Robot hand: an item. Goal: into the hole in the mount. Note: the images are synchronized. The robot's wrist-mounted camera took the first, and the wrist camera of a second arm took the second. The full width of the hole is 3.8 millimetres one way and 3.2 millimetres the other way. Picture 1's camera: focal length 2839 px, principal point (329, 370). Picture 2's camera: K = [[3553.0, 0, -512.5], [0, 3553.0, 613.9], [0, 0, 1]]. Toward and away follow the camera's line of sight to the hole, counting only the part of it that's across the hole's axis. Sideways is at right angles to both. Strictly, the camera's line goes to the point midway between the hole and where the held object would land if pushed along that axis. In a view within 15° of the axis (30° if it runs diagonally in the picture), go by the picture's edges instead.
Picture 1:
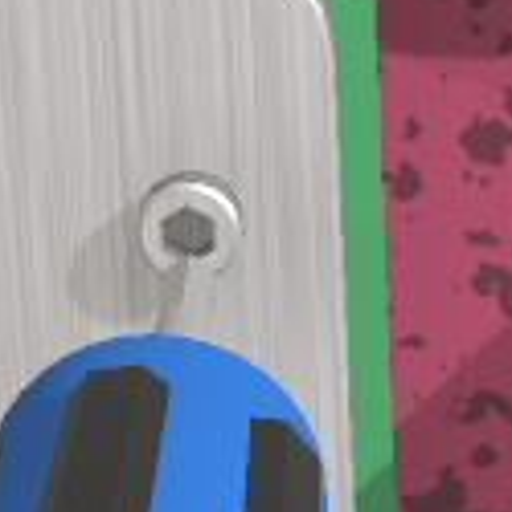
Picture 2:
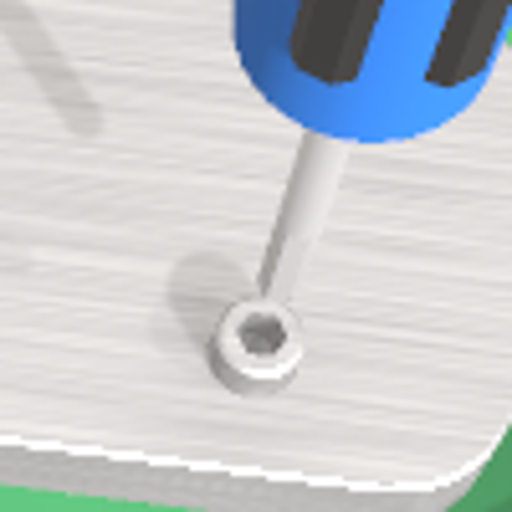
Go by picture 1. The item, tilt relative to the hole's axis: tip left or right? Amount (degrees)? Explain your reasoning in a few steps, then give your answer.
Tip at (191, 278)
30 mm back along its center line: (161, 457)
If it were straight, that would be at (151, 429)
The difference has a component of 9.7 px right
At about 21.14 px/mm, that's 9.7 / 21.14 = 0.5 mm
Its rear end leans asin(0.5 / 30) = 1° that way, so its tip points left
Answer: left, 1°

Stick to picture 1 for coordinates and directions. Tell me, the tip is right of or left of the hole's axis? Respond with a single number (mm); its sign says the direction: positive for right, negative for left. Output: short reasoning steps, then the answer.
Tip at (191, 278), hole at (188, 234)
Gap along the axis ≈ 9.1 mm
Pushed straight in, it lands at (200, 242)
Its miss has a component of 12.1 px right
Scale that way ≈ 16.54 px/mm
Offset = 12.1 / 16.54 = 0.7 mm
Answer: 0.7

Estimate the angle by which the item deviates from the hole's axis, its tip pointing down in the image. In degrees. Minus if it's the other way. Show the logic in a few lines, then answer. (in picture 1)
Tip at (191, 278)
30 mm back along its center line: (161, 457)
If it were straight, that would be at (151, 429)
The difference has a component of 28.5 px down in the image
At about 20.06 px/mm, that's 28.5 / 20.06 = 1.4 mm
Its rear end leans asin(1.4 / 30) = 3° that way, so its tip points up in the image
Answer: -3

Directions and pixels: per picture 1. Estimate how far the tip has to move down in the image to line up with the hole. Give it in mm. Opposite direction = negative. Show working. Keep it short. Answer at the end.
Tip at (191, 278), hole at (188, 234)
Gap along the axis ≈ 9.1 mm
Pushed straight in, it lands at (200, 242)
Its miss has a component of 7.8 px down in the image
Scale that way ≈ 16.02 px/mm
Offset = 7.8 / 16.02 = 0.5 mm
Answer: -0.5

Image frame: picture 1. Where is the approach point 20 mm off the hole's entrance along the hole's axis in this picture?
(164, 317)

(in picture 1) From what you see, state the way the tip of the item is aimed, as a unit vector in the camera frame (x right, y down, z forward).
[0.00, -0.32, 0.95]

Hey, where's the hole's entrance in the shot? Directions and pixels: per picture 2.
(261, 334)

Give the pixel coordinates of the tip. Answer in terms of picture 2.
(278, 285)

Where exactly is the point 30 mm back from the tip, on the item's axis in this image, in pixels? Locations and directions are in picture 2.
(351, 68)

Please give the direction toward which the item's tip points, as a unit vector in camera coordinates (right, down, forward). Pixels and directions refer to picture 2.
[0.06, 0.35, 0.93]

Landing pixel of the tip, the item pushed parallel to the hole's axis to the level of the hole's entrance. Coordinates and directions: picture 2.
(253, 342)

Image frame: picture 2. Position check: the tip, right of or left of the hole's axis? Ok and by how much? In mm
left, 0.3 mm
